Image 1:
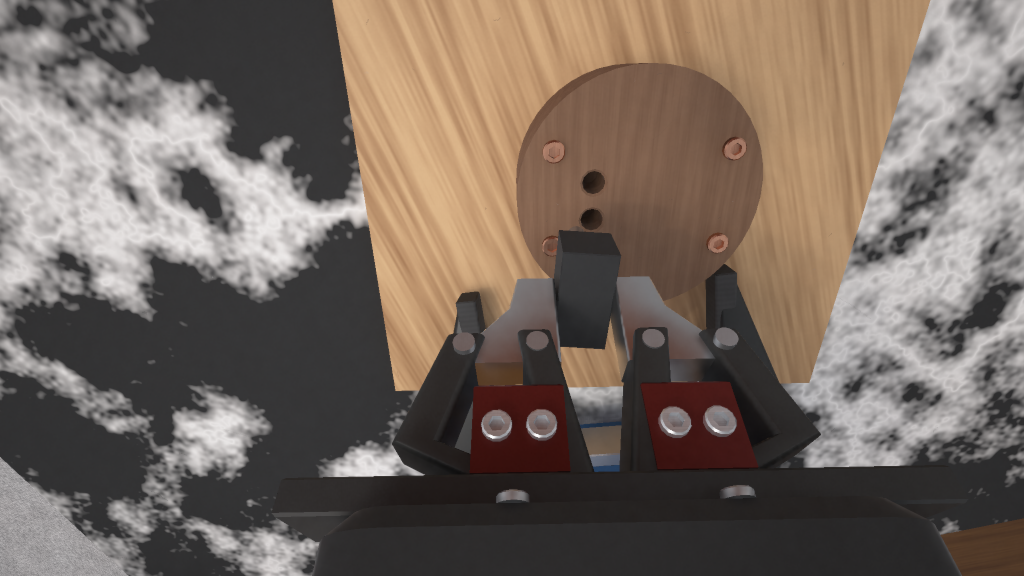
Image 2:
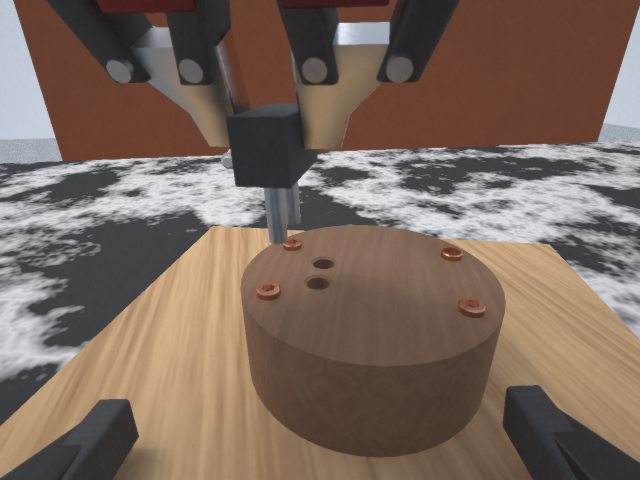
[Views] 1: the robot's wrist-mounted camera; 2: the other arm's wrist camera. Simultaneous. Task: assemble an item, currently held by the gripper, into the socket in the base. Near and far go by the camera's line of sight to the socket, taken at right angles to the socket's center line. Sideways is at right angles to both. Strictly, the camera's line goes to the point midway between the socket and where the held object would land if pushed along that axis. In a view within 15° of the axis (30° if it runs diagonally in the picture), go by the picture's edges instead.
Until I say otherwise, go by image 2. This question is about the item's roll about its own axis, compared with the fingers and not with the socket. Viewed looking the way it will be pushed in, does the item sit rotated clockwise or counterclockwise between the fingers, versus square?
clockwise
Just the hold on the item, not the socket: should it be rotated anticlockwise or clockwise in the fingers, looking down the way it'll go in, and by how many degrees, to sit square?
Anticlockwise, 4.4°
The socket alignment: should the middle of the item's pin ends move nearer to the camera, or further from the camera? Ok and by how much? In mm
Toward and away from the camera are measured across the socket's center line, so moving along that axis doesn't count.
further, 8 mm
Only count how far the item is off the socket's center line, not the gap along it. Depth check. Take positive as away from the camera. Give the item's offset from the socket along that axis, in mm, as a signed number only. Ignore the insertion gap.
-8
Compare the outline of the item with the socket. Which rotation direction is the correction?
Counterclockwise
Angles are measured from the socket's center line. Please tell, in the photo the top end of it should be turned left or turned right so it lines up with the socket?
right
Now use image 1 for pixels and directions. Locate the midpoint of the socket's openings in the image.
(592,202)
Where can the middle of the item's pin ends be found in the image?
(573,253)
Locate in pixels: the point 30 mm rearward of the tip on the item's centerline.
(584,301)
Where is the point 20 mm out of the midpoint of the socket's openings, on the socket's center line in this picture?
(604,220)
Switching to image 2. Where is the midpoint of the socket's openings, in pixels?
(321,271)
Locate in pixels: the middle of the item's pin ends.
(285,230)
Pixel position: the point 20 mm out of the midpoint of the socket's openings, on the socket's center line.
(320,211)
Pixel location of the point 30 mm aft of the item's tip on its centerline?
(275,113)
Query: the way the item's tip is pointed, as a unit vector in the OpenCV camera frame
[0.04, 0.90, 0.44]
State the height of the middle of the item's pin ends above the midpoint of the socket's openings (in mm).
18 mm
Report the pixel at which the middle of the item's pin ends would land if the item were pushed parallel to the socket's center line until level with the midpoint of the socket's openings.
(288,287)
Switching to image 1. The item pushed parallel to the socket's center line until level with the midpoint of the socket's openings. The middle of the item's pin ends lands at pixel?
(566,233)
